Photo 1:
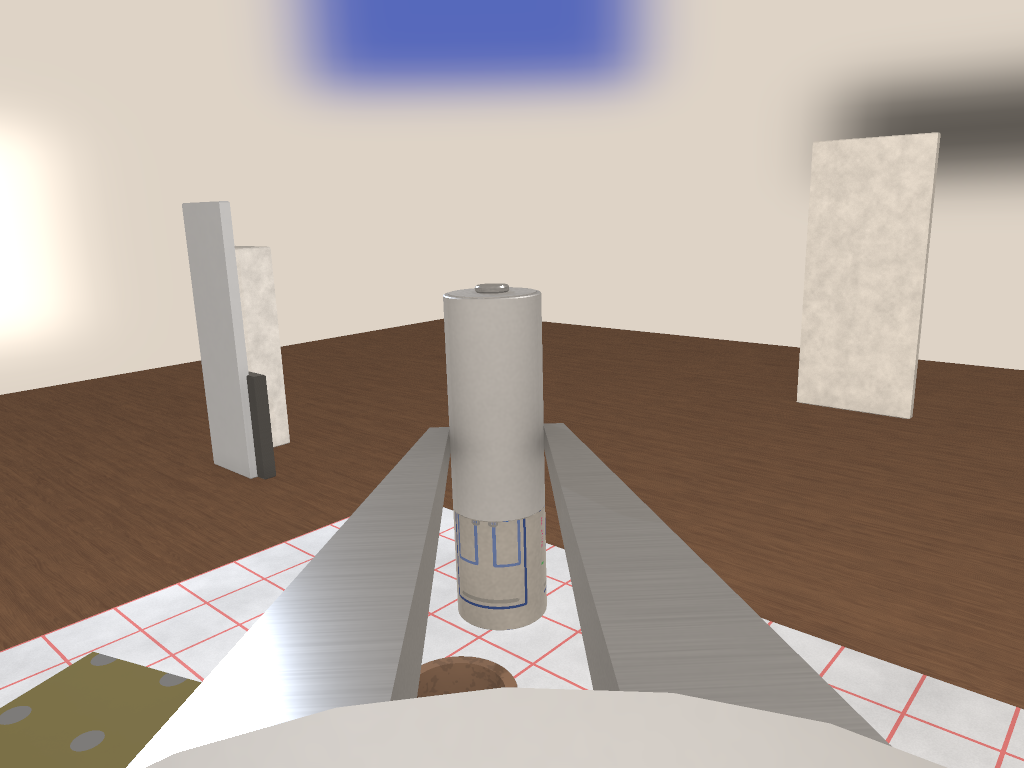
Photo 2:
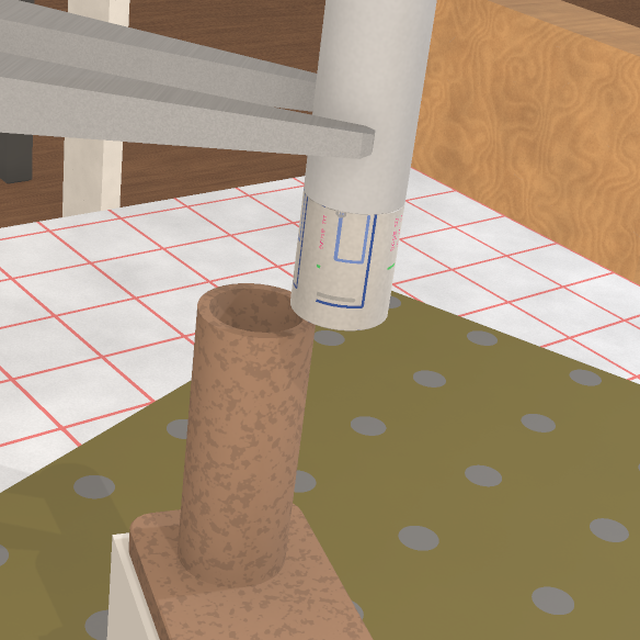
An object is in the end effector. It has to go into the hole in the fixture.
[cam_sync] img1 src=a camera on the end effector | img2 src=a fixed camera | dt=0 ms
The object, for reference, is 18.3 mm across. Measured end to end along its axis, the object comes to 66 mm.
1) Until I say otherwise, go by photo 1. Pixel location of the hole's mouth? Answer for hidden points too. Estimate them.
[455, 692]
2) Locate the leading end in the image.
[502, 607]
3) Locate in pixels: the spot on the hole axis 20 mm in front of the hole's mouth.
[450, 595]
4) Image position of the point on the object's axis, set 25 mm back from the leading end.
[498, 493]
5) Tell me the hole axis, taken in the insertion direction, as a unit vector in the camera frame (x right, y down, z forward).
[0.03, 0.97, 0.23]
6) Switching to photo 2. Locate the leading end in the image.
[338, 309]
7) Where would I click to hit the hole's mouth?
[257, 309]
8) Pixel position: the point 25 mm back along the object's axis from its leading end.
[356, 183]
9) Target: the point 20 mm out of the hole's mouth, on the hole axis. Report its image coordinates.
[267, 215]
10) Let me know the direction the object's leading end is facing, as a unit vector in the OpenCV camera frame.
[-0.12, 0.88, 0.46]
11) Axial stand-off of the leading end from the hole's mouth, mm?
8 mm
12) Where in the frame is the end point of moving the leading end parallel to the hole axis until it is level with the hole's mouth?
[333, 345]
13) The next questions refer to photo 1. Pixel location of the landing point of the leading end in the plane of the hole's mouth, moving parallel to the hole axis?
[503, 640]
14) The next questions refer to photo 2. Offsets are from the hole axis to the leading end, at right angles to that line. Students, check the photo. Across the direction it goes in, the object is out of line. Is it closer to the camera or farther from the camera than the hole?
Closer
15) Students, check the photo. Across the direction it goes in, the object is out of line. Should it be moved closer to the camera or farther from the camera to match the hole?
Farther
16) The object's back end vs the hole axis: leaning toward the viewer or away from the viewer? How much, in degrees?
0°
